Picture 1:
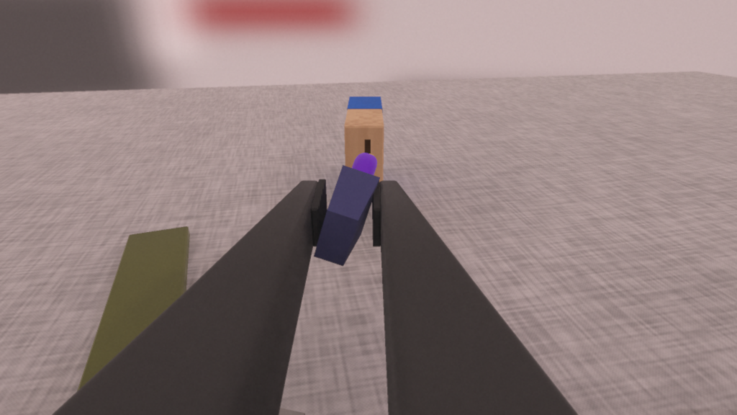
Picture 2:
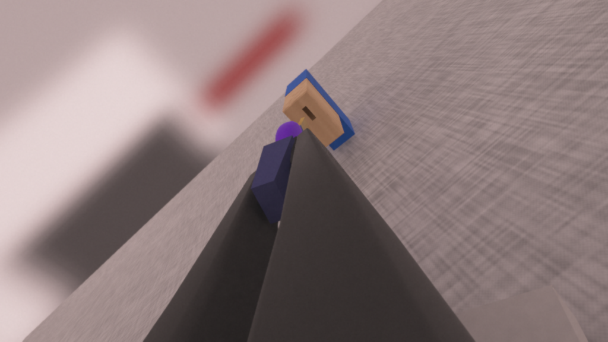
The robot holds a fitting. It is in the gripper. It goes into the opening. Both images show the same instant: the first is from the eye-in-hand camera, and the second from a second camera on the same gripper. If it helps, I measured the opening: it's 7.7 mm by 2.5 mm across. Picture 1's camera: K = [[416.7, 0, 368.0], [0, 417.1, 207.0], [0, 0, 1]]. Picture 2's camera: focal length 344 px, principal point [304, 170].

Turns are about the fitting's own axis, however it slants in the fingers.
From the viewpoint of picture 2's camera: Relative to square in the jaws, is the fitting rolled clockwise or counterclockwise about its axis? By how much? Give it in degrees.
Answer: clockwise, 17.3°

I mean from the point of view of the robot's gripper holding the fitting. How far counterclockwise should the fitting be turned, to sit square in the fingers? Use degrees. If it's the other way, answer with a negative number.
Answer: 17.3

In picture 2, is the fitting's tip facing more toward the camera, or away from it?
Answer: away

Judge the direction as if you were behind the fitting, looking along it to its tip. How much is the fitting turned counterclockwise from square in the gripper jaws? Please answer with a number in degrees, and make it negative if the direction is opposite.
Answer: -17.3
